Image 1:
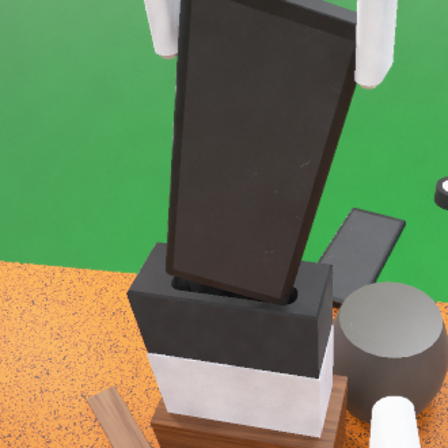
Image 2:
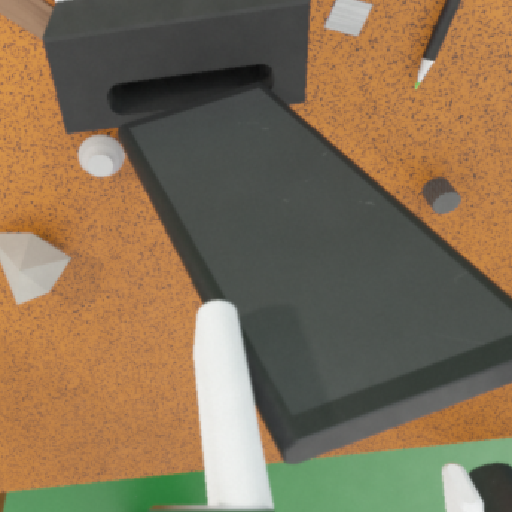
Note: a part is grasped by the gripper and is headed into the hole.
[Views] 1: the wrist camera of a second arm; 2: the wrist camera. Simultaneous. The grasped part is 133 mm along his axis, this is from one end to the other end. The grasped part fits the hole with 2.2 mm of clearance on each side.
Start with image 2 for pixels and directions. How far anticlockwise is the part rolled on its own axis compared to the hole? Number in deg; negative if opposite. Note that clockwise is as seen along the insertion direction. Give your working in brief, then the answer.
Across its leading end, its midline runs from [117, 136] to [264, 90]
Matched to the hole, that would run from [116, 132] to [264, 93]
So it's rolled about 3° anticlockwise
Answer: 3
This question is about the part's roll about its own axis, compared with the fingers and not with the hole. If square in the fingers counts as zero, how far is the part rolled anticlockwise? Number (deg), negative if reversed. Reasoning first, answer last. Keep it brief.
Across its leading end, its midline runs from [117, 136] to [264, 90]
Square in the fingers, that would run from [115, 121] to [263, 104]
So it's rolled about 11° anticlockwise
Answer: 11
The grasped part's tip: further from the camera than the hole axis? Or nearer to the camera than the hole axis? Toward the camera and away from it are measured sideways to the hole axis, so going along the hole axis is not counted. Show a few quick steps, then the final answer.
Image 2: leading end at [192, 112], hole at [190, 90]
Image 1: leading end at [228, 284], hole at [234, 287]
Let g be the gap along the axis, d the offset away from image 2's camera, and s the offset to the right in image 2
s ≈ -0.8 mm
In image 2 it looks 8.2 mm out along the axis: 0.41 g + 0.91 d = 8.2
In image 1 it looks 2.0 mm out along the axis: 0.72 g - 0.66 d - 0.22 s = 2.0
Solving: g = 7.6 mm, d = 5.6 mm
Answer: Further
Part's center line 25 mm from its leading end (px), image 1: [234, 247]
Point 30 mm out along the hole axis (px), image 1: [226, 240]
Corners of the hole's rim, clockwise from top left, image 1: [177, 270], [300, 287], [294, 306], [167, 288]
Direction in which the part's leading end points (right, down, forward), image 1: [-0.25, 0.60, 0.76]
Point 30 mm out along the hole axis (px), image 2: [197, 127]
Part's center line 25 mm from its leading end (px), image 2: [216, 143]
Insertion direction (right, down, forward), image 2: [-0.01, -0.63, 0.78]
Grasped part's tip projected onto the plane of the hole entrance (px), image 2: [190, 103]
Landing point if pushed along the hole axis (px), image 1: [230, 295]
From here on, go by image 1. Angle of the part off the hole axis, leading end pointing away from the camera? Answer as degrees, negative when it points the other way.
7
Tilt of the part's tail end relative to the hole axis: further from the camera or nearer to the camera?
Nearer
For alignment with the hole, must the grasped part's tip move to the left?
No
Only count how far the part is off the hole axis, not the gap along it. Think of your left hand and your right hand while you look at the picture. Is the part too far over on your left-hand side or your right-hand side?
It's too far over on the left-hand side.
